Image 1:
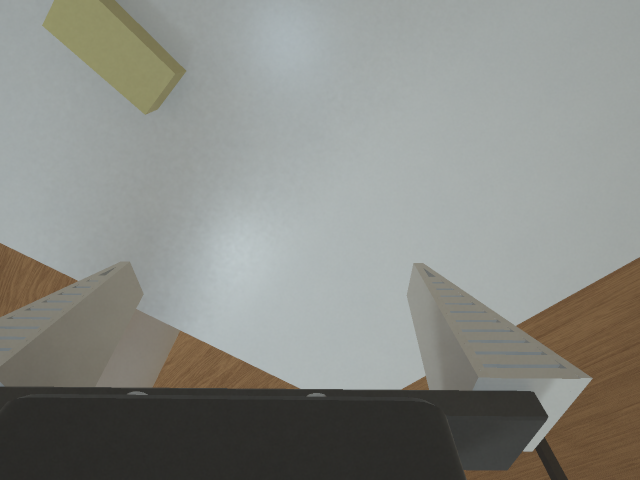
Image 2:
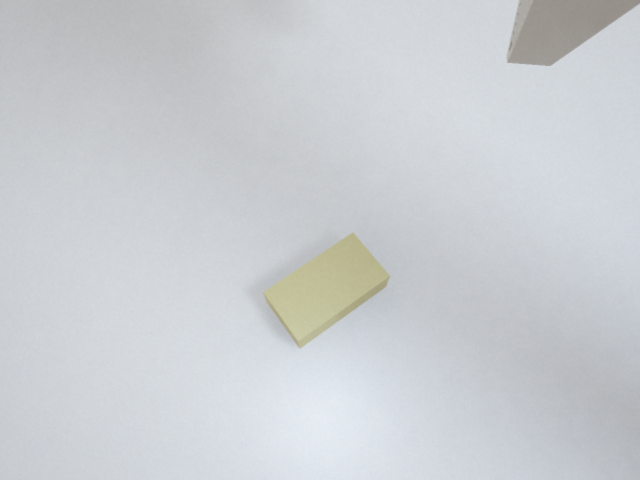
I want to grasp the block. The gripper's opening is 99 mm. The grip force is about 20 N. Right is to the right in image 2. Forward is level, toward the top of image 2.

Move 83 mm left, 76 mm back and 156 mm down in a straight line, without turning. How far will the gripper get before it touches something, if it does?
About 145 mm
